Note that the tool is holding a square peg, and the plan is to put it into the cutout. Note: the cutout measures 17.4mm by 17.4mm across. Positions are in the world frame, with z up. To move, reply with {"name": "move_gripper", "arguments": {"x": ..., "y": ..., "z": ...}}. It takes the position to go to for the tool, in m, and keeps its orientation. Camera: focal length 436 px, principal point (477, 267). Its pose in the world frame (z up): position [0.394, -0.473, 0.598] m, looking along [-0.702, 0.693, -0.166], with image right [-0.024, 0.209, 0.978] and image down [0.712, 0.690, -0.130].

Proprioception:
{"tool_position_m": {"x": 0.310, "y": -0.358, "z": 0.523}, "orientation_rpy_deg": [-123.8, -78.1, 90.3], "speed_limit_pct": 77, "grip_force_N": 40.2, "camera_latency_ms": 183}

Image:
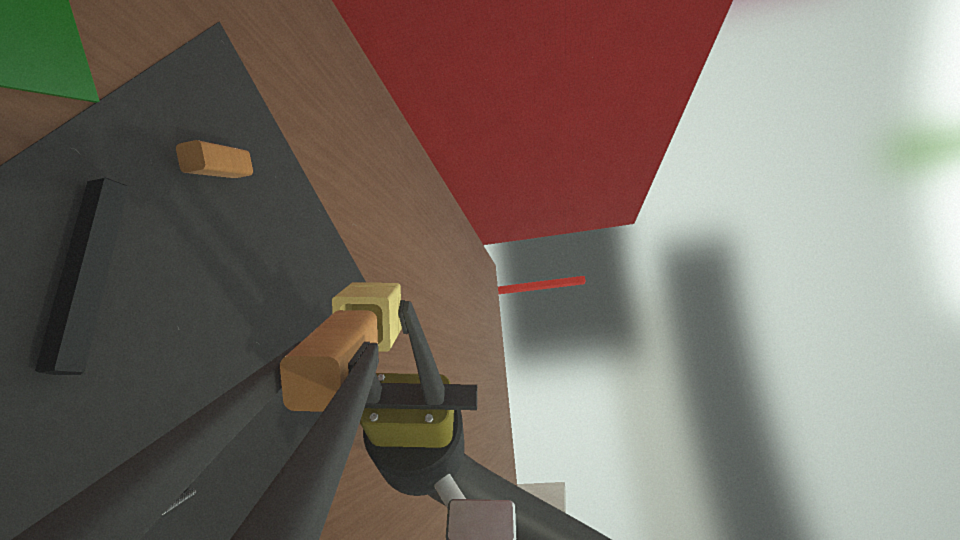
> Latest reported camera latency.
183 ms
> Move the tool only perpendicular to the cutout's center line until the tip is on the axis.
{"name": "move_gripper", "arguments": {"x": 0.310, "y": -0.357, "z": 0.522}}
